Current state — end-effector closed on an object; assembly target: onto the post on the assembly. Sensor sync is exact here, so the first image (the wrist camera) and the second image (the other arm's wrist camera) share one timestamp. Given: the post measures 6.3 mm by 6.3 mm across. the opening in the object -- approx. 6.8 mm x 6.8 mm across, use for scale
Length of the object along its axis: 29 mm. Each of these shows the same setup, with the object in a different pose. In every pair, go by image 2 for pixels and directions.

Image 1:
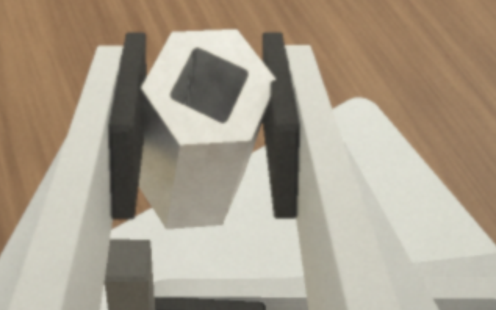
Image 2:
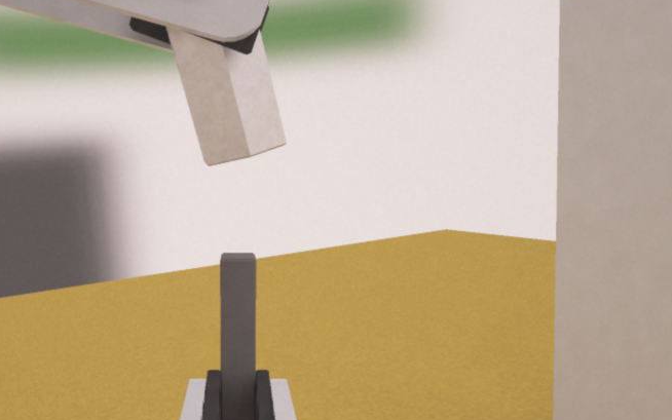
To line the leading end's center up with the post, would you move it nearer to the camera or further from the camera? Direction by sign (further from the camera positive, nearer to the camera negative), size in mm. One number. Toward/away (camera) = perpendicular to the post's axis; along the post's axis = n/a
+9.2
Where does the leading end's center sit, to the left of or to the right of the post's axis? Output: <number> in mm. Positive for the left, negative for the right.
-1.0
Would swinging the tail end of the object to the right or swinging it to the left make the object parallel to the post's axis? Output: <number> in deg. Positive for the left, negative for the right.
-15
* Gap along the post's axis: 17.9 mm

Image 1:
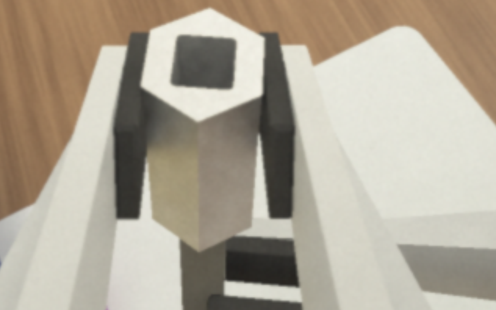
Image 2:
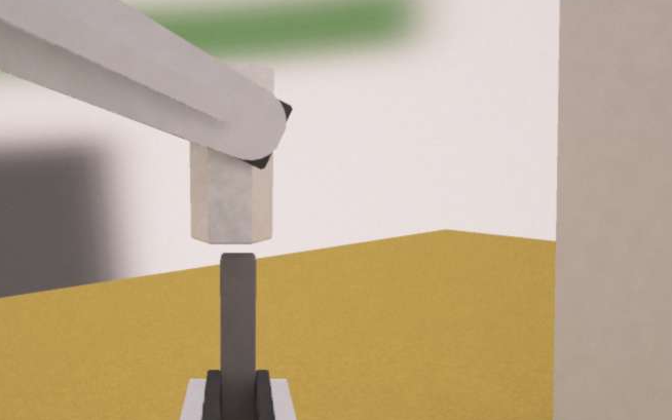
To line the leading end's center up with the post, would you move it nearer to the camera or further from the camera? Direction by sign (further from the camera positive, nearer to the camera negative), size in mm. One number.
+0.1
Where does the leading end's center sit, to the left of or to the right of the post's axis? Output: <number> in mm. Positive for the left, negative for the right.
+1.2
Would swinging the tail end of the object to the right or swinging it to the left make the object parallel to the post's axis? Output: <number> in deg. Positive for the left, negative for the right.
0
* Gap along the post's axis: 3.0 mm

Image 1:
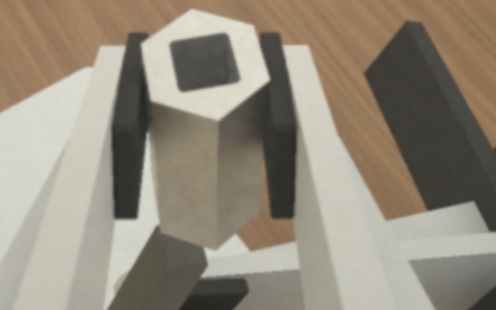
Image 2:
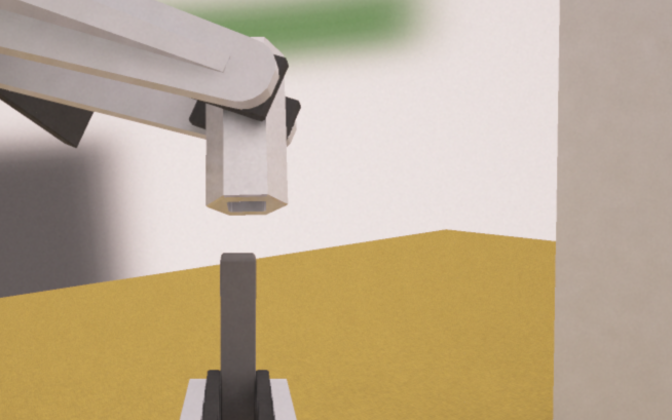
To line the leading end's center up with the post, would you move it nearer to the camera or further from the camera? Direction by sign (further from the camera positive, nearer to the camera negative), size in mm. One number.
+0.2
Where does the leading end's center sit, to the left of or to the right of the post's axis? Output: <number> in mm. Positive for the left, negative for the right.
-1.5
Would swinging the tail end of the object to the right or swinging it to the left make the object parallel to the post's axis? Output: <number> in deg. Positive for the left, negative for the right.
-1
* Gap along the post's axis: 8.7 mm

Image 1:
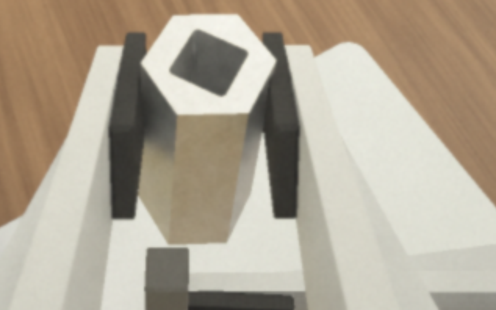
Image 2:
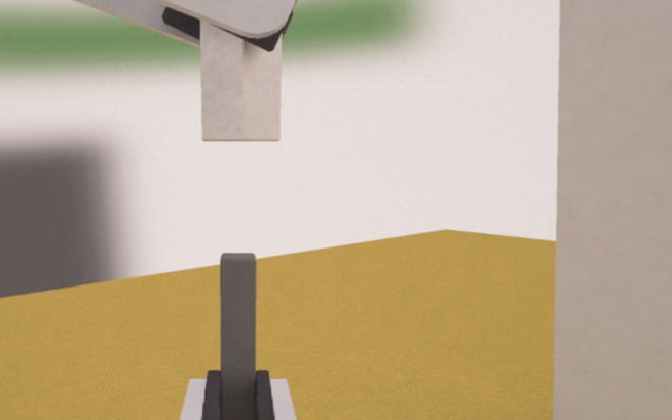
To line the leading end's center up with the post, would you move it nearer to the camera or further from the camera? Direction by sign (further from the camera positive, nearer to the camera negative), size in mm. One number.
+3.6
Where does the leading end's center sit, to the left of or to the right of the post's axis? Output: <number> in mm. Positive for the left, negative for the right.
-0.3
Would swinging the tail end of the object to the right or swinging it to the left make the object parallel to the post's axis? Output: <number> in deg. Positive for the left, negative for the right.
0
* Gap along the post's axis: 20.1 mm

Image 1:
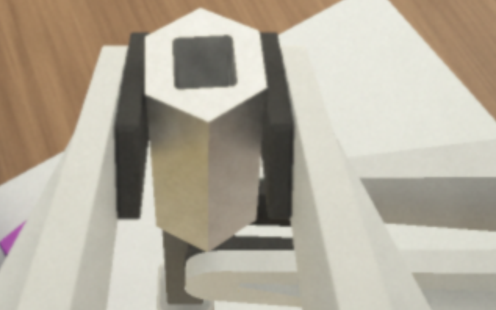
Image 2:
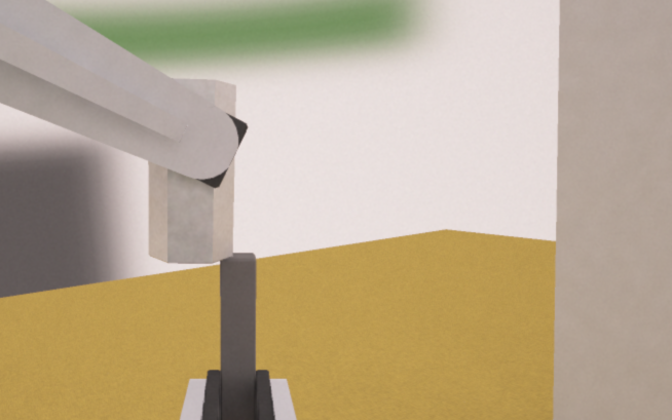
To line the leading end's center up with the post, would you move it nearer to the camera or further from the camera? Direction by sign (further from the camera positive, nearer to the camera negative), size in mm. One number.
+2.9
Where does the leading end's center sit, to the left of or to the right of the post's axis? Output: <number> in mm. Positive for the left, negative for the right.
+8.3
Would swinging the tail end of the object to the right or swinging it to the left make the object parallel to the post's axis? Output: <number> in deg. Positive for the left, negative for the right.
+1
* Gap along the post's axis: 0.3 mm

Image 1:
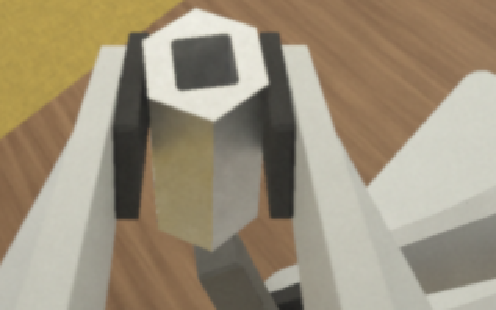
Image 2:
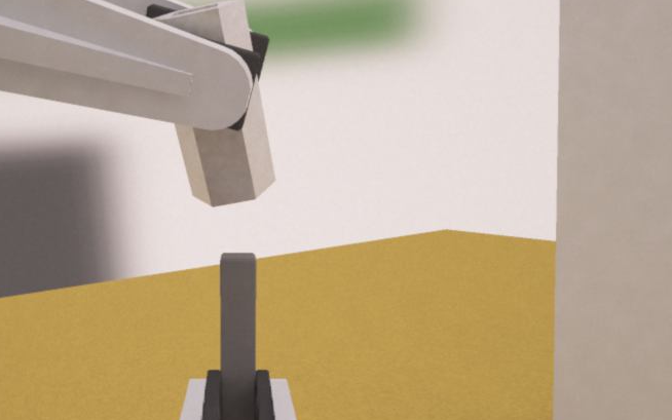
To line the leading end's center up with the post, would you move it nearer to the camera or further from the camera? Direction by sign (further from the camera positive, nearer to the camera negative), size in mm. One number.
+2.4
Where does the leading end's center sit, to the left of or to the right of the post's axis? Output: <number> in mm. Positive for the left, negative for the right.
+0.7
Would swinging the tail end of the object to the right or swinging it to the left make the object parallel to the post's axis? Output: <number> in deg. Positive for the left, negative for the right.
-11
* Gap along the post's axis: 11.8 mm
